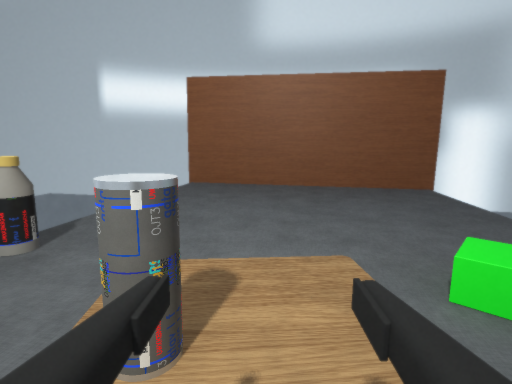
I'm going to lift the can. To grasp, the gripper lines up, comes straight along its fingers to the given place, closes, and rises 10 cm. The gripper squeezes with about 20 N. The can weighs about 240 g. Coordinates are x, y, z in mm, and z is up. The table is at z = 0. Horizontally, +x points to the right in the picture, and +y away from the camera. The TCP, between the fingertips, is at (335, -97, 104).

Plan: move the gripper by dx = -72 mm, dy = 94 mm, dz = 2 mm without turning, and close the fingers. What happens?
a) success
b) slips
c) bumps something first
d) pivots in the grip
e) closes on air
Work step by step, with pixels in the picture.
Open fingertips: (103, 219) and (200, 220)
Their height above the table: 106 mm
Way in: a finger hits the can at (97, 230).
Answer: c

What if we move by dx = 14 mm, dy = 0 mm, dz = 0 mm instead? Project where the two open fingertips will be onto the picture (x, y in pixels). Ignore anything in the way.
(208, 289) and (390, 293)

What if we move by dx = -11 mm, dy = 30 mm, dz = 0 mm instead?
(165, 257) and (307, 260)

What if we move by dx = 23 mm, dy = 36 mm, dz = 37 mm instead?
(239, 178) and (382, 180)

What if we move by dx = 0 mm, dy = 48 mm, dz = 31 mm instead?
(194, 186) and (325, 188)
